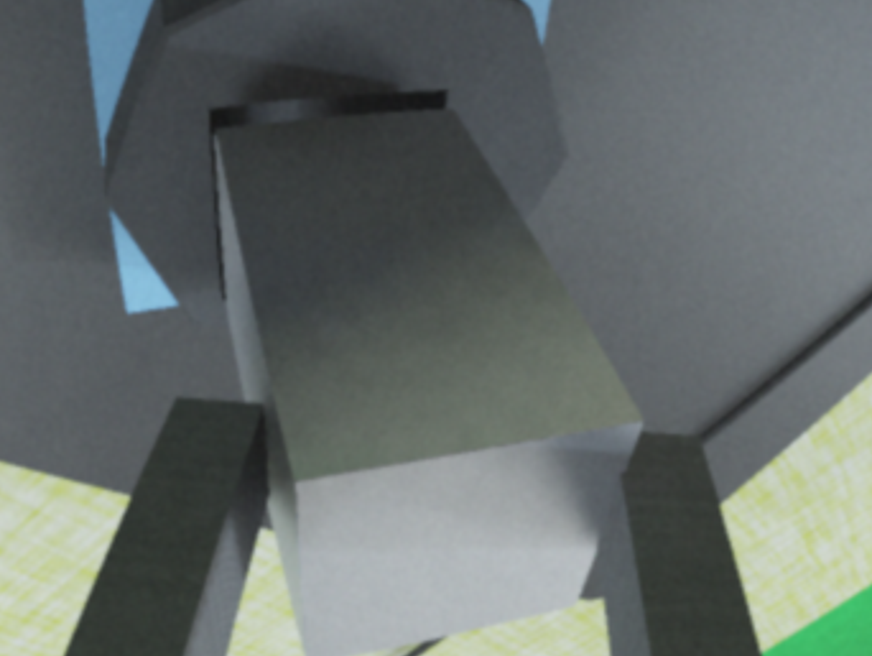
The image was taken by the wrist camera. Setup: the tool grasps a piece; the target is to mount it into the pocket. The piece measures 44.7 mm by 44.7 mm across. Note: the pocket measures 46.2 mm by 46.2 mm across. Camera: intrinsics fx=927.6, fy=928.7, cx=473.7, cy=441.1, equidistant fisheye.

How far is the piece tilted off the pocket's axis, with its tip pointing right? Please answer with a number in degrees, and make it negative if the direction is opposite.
0
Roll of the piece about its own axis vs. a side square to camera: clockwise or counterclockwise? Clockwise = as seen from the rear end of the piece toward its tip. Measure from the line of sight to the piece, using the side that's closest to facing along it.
Clockwise
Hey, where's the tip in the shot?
(333, 215)
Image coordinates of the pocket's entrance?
(328, 197)
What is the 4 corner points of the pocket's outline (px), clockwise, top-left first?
(208, 108), (448, 89), (428, 274), (221, 300)
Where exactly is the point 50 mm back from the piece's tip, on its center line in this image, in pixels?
(398, 392)
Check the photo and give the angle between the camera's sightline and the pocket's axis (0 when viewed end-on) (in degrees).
35°
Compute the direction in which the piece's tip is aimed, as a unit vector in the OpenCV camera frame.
[-0.31, -0.73, 0.61]
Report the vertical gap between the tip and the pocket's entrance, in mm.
6.5 mm
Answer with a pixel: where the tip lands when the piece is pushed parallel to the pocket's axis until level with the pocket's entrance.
(327, 197)
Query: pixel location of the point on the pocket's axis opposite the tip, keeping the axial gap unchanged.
(334, 215)
